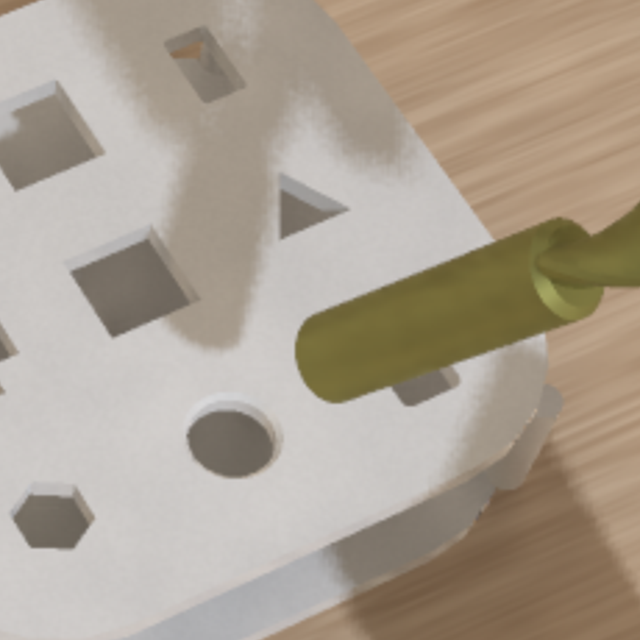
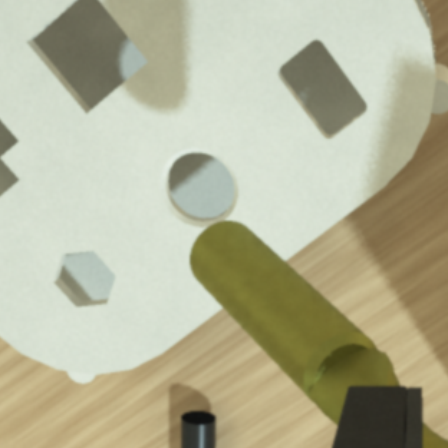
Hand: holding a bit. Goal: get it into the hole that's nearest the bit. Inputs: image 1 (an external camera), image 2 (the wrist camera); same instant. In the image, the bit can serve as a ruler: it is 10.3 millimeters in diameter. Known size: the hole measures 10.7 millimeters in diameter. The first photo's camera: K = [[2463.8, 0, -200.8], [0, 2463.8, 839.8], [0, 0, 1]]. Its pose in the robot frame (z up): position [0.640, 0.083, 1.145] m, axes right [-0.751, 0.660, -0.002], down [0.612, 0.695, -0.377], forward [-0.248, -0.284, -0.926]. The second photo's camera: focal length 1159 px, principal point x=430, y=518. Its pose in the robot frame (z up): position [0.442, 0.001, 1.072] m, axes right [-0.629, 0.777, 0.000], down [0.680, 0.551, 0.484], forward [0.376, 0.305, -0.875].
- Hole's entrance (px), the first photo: x=232, y=435
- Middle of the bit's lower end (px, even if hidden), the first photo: x=324, y=360
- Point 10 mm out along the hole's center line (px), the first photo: x=246, y=389
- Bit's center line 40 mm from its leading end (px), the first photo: x=603, y=255
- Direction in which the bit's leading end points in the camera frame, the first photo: [-0.49, 0.08, 0.87]
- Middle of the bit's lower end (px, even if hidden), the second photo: x=221, y=252
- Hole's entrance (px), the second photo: x=199, y=188
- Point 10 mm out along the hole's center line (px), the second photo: x=187, y=204
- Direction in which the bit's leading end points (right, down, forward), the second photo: [-0.52, -0.55, 0.65]
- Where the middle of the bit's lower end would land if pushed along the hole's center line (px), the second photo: x=244, y=211
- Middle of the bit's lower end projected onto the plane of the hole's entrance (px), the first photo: x=286, y=468
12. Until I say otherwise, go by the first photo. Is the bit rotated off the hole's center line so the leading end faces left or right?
Left
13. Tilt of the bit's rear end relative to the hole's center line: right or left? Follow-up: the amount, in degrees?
Right, 33°
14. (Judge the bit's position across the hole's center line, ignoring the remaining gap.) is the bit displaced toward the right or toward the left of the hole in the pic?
toward the right
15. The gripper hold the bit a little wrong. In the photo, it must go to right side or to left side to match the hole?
Left side
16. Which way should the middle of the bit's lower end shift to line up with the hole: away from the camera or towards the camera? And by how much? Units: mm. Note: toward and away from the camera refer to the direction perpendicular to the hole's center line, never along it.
Away, 2.3 mm
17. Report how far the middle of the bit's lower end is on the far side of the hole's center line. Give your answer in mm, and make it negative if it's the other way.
-2.3
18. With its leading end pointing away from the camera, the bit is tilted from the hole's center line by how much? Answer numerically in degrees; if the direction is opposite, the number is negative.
5
